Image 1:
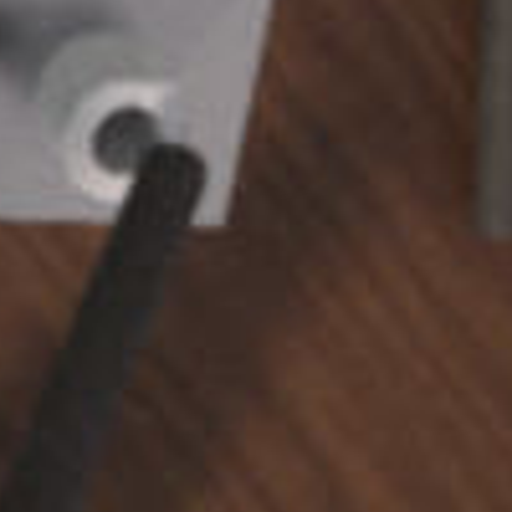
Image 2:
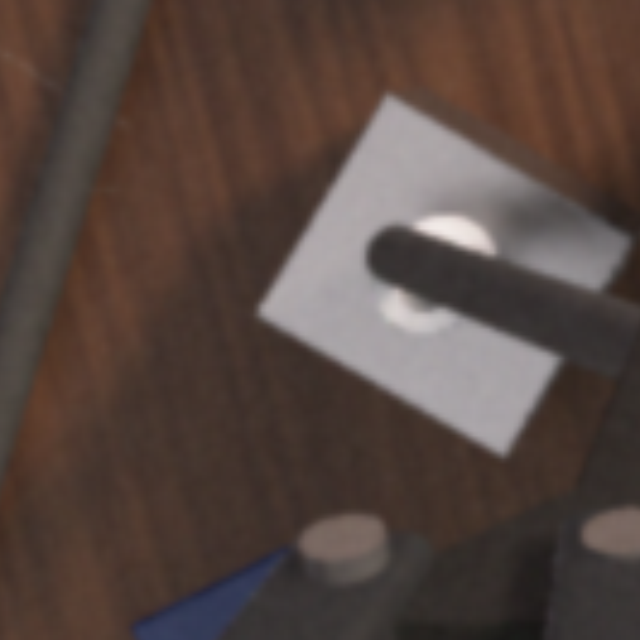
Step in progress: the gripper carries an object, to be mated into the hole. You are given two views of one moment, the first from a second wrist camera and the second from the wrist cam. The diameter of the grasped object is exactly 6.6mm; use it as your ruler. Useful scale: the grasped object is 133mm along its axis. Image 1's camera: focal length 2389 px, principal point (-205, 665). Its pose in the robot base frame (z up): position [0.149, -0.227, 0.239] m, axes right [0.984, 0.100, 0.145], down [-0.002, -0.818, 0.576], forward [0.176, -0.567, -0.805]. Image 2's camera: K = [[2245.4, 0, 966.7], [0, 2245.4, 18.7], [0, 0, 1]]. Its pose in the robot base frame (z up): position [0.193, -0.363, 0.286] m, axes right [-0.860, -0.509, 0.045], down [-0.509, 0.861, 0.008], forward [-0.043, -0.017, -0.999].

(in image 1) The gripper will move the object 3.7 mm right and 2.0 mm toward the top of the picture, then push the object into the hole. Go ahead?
Not yet. That move goes the wrong way. Swing the object's back end 27° right and 11° toward the top of the picture, pivoting on its tip. Shift the object 3.7 mm left and 2.0 mm toward the top of the picture. Then slide it straight in.
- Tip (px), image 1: (173, 172)
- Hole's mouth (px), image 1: (127, 141)
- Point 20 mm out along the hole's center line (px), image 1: (186, 232)
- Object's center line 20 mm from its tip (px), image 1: (122, 298)
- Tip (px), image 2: (395, 254)
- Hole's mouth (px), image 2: (424, 281)
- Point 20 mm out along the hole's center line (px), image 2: (386, 305)
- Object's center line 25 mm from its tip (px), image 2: (474, 285)
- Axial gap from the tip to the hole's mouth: 3.3 mm
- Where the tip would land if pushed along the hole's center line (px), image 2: (401, 251)
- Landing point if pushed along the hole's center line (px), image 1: (163, 158)

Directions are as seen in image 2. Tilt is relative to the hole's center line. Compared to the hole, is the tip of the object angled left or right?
Left.

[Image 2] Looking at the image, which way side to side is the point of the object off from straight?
Left
